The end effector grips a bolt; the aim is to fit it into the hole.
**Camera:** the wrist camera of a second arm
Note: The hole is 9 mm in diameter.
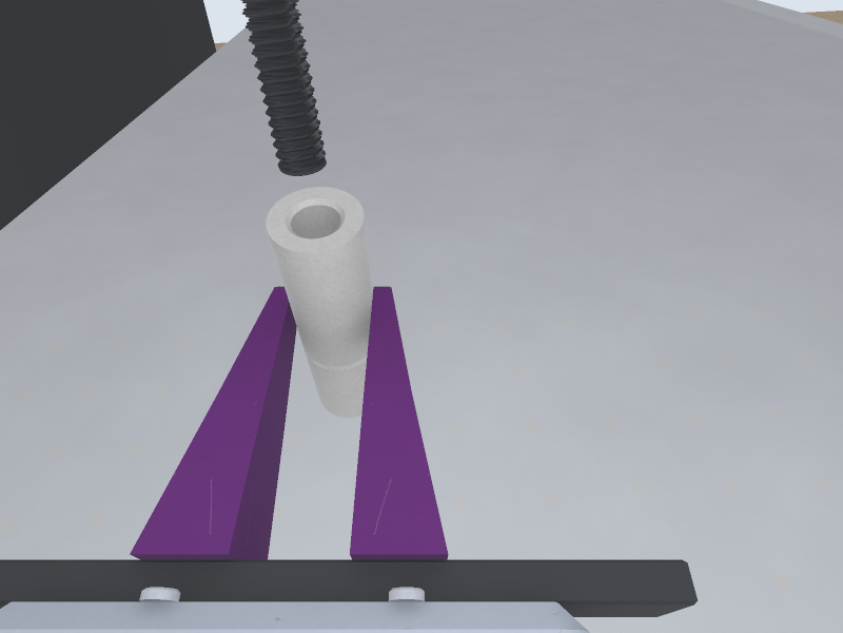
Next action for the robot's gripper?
Tilt the bolt's back end 14 deg towards the camera, pivoting on its tip. Then slide it straight in.
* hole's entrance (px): [315, 217]
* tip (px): [303, 166]
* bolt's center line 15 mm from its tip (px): [283, 68]
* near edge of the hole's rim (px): [318, 234]
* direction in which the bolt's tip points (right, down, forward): [0.06, 0.78, 0.63]
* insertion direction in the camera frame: [0.00, 0.61, 0.79]
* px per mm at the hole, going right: 5.7
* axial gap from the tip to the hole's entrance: 10.7 mm
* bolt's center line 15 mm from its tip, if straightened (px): [284, 77]
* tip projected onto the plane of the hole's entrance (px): [314, 216]
